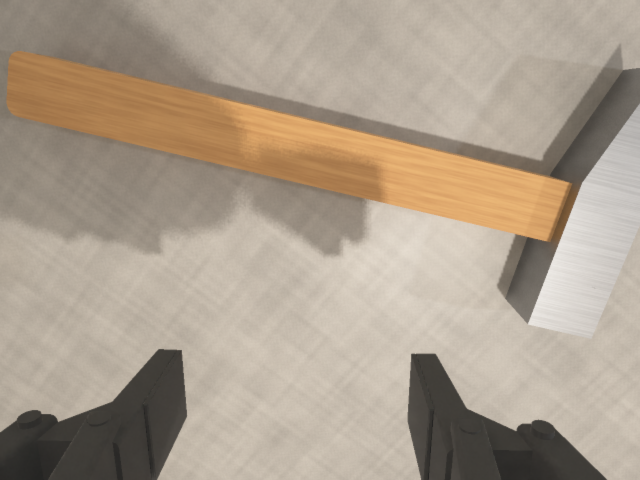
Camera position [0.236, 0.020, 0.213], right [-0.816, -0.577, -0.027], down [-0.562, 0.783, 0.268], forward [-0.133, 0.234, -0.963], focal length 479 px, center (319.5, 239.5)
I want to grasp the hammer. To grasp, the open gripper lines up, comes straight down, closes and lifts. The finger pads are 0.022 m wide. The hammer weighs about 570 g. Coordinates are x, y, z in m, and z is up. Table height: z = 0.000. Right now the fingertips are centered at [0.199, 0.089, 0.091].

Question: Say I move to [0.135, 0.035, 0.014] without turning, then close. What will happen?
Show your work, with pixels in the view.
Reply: Open fingertips: [426, 275] and [577, 277]
Their height above the table: 0.014 m
Way in: a finger hits the hammer at [598, 263].
Answer: A finger hits the hammer on the way in.

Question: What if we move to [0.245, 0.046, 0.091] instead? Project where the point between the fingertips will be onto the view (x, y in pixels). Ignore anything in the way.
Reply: [243, 171]

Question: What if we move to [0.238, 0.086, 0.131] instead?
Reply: [128, 387]

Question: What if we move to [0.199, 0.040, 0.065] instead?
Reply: [390, 229]

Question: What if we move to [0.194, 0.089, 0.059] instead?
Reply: [315, 342]
